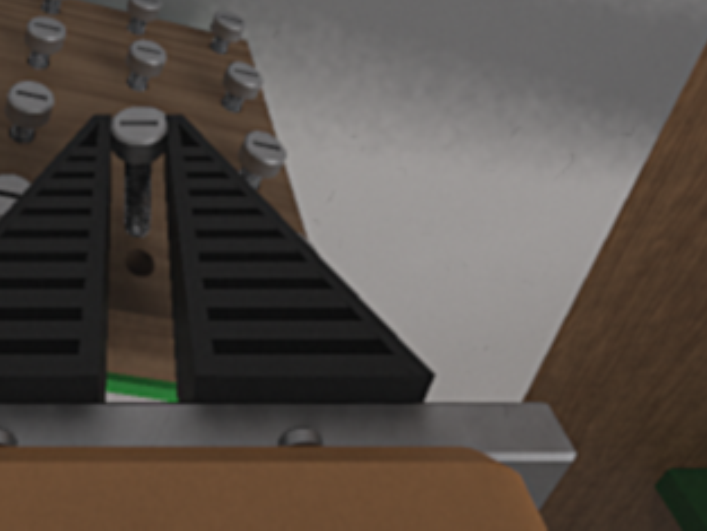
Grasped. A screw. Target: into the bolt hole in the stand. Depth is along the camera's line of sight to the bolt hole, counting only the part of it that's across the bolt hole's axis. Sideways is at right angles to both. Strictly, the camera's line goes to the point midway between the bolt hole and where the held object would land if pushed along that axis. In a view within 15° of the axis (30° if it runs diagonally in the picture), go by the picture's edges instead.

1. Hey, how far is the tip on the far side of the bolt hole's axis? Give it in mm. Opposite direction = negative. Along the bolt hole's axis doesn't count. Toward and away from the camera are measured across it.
6.7

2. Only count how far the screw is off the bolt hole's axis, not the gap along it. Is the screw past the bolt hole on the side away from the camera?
Yes

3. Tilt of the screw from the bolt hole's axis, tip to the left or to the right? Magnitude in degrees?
Right, 15°

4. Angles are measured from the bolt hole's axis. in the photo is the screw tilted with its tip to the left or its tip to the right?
right

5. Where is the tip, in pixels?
[137, 227]

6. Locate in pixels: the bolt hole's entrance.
[139, 262]

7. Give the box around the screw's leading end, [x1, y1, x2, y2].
[124, 217, 150, 238]

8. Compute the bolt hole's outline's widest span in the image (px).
33 px

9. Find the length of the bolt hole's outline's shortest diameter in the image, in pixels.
26 px

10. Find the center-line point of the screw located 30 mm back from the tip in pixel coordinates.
[138, 124]

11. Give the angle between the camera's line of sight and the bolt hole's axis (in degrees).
39°

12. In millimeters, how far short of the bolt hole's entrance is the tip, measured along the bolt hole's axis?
1.8 mm

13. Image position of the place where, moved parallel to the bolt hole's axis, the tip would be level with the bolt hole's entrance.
[135, 232]
